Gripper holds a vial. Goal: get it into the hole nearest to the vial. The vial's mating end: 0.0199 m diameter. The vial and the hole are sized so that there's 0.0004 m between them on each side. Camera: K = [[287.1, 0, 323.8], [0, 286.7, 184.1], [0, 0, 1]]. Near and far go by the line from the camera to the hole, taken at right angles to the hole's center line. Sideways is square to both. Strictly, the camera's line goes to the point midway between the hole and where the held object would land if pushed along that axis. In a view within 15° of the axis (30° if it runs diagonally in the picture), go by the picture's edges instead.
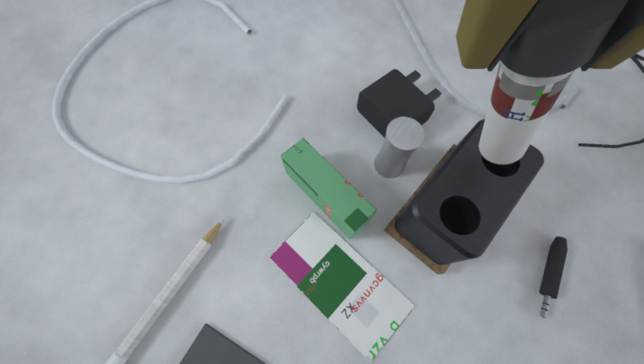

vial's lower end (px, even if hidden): [501, 146]
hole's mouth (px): [500, 159]
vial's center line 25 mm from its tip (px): [513, 119]
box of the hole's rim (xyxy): [481, 142, 520, 176]
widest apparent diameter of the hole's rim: 41 px
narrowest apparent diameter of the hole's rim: 32 px
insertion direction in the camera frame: [0.00, 0.34, 0.94]
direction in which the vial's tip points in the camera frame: [0.35, 0.33, 0.87]
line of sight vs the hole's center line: 39.5°

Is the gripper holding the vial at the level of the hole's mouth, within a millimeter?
no
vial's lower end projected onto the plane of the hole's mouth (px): [483, 161]

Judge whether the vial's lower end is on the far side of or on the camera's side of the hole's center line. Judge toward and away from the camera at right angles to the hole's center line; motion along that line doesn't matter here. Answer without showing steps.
camera's side

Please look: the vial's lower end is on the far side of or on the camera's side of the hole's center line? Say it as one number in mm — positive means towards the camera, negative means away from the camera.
8.3

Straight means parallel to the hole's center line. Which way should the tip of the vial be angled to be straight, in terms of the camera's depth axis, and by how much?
Toward the camera, 16.5°

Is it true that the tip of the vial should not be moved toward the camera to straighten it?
No
